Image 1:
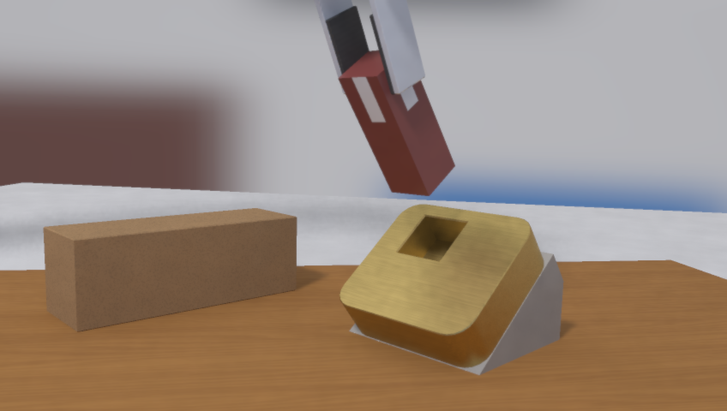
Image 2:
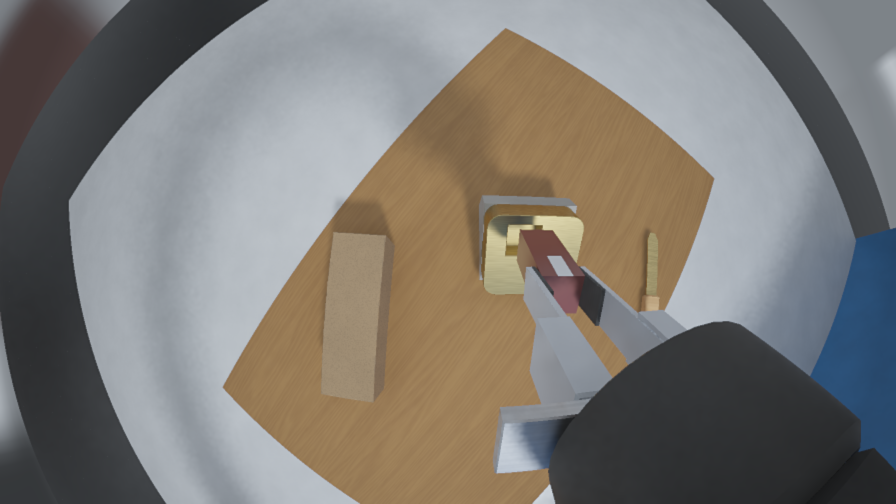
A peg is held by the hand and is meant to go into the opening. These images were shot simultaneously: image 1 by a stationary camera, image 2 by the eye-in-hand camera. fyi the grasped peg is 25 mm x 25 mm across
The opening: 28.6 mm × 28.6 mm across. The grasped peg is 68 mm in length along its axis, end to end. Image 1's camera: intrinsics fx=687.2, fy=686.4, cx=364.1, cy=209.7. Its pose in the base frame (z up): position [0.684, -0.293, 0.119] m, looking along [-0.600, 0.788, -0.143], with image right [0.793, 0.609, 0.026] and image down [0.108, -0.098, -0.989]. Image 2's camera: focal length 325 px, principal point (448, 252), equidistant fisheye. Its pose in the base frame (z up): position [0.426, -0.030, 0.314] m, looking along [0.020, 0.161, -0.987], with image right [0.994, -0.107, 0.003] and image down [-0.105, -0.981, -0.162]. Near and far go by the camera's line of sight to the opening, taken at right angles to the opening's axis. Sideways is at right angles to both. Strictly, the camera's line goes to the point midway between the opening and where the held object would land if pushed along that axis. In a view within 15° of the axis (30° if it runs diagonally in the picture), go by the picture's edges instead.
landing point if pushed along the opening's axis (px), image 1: (443, 221)
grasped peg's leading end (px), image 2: (534, 245)
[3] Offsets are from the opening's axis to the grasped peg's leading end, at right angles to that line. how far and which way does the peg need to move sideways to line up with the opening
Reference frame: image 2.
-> 6.3 mm left
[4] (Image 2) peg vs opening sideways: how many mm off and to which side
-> 6.3 mm, right
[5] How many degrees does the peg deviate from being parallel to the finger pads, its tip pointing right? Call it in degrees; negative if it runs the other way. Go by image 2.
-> 1
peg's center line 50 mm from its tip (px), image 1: (387, 96)
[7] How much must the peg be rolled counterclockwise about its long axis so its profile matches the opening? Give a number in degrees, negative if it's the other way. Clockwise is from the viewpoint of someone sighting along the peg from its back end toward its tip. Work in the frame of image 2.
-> 0
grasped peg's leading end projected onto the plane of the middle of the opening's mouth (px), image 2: (525, 228)
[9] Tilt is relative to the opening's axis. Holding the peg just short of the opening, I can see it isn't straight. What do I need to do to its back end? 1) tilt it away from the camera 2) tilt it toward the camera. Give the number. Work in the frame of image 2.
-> 1
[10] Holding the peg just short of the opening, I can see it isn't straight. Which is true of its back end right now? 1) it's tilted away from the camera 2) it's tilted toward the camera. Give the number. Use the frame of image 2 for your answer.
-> 2
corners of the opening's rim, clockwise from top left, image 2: (508, 225), (542, 225), (537, 256), (505, 255)
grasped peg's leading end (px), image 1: (423, 179)
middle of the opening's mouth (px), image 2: (523, 241)
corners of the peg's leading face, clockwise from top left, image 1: (417, 163), (455, 165), (429, 196), (391, 192)
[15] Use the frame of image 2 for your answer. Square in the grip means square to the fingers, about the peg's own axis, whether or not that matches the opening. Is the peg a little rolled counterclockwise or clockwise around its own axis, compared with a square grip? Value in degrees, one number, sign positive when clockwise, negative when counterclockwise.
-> 0
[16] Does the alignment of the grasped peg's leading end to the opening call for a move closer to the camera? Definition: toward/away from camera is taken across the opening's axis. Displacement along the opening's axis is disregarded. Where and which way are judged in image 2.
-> no
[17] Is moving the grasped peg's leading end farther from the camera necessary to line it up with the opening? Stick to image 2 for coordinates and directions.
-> yes
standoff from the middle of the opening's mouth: 30.6 mm
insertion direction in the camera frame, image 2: [0.00, -0.48, 0.88]
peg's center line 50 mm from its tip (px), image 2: (552, 279)
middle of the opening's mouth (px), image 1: (431, 236)
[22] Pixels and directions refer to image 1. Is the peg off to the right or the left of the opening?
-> It's off to the right.
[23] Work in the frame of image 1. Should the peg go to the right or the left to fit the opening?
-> It should go to the left.
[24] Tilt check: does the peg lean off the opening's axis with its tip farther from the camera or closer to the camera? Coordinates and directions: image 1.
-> closer
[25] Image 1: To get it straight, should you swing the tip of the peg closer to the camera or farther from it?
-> farther
